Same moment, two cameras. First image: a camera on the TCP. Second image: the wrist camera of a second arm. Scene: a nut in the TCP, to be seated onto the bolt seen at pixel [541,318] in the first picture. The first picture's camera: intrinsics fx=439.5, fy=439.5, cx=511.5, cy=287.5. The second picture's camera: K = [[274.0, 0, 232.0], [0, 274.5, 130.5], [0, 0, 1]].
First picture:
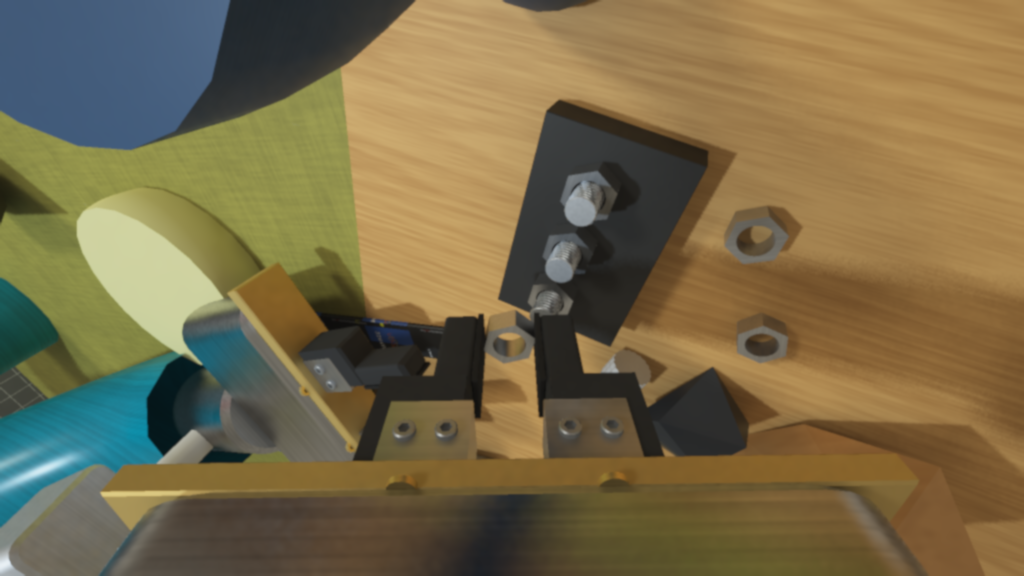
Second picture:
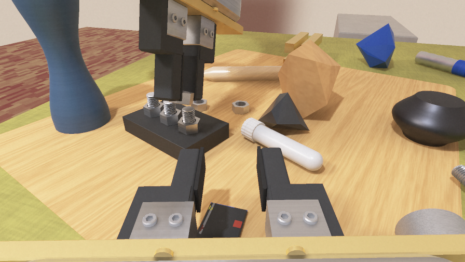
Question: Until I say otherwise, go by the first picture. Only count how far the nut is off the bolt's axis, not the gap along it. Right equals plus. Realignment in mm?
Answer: 6.9 mm
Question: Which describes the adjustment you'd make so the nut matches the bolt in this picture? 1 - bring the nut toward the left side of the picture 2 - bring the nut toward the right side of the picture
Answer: 2
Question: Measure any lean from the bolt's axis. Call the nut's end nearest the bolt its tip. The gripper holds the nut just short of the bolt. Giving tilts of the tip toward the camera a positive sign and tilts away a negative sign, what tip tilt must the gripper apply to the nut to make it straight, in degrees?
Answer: +7°
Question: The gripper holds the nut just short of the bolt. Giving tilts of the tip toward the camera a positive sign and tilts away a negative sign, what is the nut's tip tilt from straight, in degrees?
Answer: -7°
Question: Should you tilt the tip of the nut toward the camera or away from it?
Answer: toward
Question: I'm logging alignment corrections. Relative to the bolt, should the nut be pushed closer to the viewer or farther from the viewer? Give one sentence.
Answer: It should be pushed closer to the viewer.
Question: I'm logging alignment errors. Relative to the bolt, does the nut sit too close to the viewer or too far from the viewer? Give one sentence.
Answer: It sits too far from the viewer.
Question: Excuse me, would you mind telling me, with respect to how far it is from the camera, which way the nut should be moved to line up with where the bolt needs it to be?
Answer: Nearer the camera
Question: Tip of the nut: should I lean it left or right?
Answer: Right.
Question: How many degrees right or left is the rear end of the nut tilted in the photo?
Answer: 19° right.
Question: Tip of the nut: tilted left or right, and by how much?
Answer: Left by 19°
